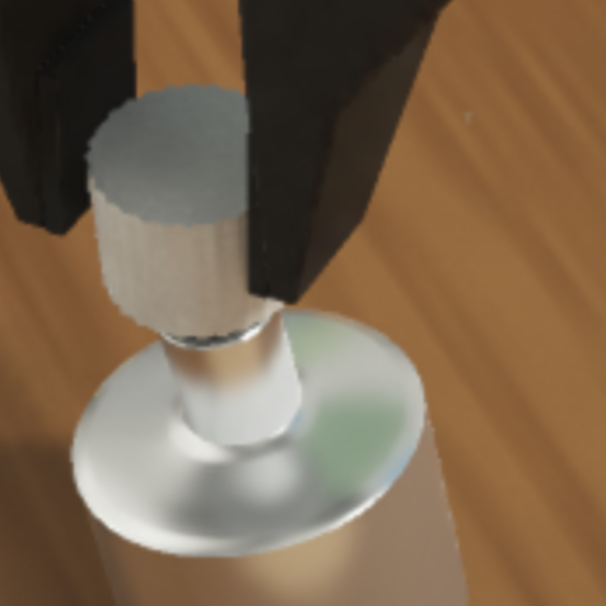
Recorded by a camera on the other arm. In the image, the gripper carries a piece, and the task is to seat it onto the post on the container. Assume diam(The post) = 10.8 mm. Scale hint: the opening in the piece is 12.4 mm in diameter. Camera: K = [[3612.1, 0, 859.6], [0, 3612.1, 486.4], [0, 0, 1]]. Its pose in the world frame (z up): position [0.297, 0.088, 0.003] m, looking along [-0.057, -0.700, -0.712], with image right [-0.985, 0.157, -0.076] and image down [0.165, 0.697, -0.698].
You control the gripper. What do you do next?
Tilt the piece's back end 6.2° left and 5.7° away from the camera, pivoting on its leading end. Move the piece 1 mm away from the camera. Then push it straight on.
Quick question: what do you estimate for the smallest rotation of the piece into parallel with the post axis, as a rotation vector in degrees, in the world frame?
[5, 7, 0]
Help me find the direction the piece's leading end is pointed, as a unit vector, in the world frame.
[0.12, -0.08, -0.99]
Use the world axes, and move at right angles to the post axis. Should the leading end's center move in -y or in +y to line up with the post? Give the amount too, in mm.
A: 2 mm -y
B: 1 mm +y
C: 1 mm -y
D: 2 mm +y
C
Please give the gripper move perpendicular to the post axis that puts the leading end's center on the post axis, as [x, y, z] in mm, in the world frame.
[0.1, -0.7, 0.0]
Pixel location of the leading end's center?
(203, 265)
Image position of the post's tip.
(214, 305)
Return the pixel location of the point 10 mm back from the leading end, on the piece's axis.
(193, 183)
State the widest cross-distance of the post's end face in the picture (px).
124
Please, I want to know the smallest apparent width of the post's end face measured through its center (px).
80
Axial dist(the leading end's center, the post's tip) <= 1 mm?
no
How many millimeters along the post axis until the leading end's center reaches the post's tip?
5 mm
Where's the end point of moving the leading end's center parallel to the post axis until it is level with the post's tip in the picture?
(215, 310)
